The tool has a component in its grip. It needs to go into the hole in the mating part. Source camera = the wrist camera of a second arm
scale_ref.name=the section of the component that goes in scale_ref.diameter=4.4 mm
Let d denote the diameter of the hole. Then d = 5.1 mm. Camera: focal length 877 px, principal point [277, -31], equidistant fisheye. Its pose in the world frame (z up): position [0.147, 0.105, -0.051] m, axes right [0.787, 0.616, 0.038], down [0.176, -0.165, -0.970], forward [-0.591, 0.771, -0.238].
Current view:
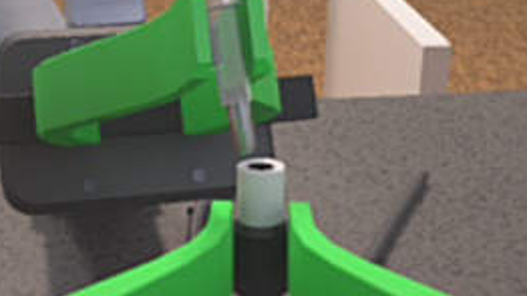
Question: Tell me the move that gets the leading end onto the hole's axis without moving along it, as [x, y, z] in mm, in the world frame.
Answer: [2.6, 1.2, 0.2]
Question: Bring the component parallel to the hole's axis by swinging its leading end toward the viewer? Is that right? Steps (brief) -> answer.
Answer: If it were straight, the component would be seen about 72° from end-on
It's seen about 86° from end-on
Its rear end leans 86 - 72 = 14° away from the viewer, so its leading end points toward the viewer
So: no
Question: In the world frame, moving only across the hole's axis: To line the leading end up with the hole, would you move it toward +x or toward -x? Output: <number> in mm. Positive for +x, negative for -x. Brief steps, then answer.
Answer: Move to the right ≈ 2.8 mm, along [0.77, 0.63, 0.03]
Move away from the viewer ≈ -0.8 mm, along [-0.63, 0.77, -0.14]
x: 2.8 × 0.77 + -0.8 × -0.63 = 2.7 mm
So: +2.7
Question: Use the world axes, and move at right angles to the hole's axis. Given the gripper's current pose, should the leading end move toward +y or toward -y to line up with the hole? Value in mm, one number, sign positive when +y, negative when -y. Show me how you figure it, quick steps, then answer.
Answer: Move to the right ≈ 2.8 mm, along [0.77, 0.63, 0.03]
Move away from the viewer ≈ -0.8 mm, along [-0.63, 0.77, -0.14]
y: 2.8 × 0.63 + -0.8 × 0.77 = 1.1 mm
So: +1.1
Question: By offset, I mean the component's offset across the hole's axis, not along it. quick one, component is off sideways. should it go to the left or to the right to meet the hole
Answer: to the right
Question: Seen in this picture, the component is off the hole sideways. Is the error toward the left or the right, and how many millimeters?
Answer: Toward the left, 2.8 mm
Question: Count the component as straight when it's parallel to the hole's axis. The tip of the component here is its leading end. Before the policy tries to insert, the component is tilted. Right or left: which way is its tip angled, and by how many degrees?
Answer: Right, 10 degrees
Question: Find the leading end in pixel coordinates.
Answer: [246, 153]
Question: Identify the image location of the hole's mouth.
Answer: [260, 166]
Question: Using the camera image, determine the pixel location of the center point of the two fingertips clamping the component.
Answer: [229, 28]
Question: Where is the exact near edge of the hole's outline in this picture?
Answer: [261, 170]
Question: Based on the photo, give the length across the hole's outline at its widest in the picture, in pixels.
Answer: 27 px
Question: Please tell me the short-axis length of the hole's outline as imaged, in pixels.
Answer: 9 px
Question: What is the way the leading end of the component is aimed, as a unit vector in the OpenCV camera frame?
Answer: [0.18, 0.98, -0.13]
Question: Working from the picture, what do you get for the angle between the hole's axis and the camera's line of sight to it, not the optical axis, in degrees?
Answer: 71°
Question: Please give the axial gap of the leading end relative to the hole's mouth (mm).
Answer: 2.3 mm
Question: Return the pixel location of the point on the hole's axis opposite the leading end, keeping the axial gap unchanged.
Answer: [261, 154]
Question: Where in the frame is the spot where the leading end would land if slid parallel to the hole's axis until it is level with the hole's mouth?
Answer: [246, 164]
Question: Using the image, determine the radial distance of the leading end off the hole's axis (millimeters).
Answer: 2.9 mm
